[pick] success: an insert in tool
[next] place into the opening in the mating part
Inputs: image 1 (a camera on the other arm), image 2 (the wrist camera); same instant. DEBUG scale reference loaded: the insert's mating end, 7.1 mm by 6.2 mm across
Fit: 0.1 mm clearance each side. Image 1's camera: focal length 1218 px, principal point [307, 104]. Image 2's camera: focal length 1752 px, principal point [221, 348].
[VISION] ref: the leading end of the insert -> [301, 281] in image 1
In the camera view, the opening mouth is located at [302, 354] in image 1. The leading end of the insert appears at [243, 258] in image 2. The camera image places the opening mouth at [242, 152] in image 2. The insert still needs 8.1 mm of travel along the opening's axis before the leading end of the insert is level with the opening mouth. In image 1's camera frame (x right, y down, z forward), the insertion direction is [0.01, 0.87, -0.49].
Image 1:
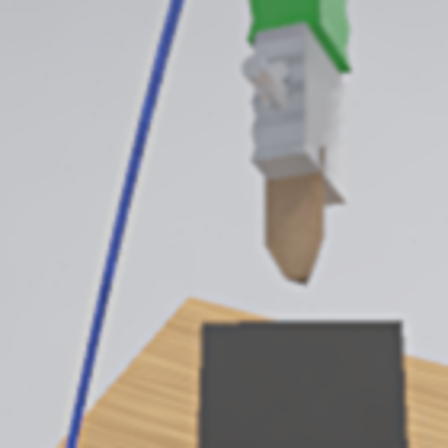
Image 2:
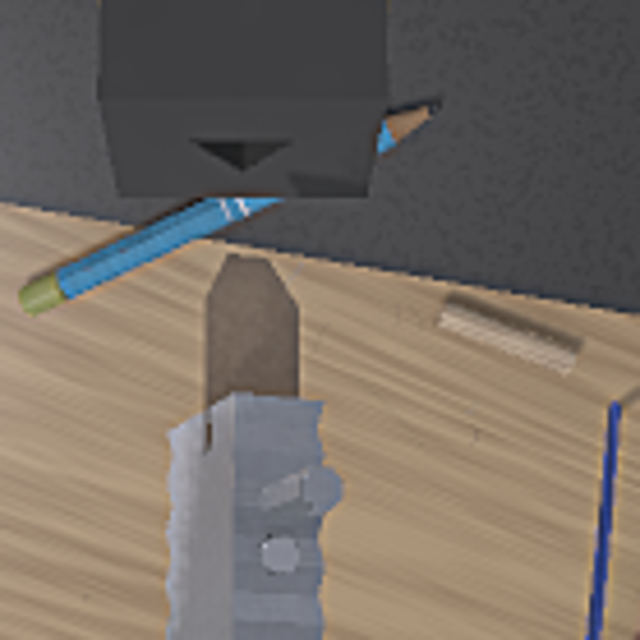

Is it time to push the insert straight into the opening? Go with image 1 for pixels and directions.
No. Roll the insert 20° counterclockwise, as seen from its tail end. Then push it straight in.
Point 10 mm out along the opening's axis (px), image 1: [301, 264]
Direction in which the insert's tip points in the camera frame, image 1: [0.01, 0.87, -0.49]
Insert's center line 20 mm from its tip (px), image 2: [241, 535]
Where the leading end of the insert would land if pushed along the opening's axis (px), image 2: [243, 152]
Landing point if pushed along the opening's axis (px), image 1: [301, 354]

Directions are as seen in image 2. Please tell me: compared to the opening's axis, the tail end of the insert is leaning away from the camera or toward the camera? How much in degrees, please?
0°
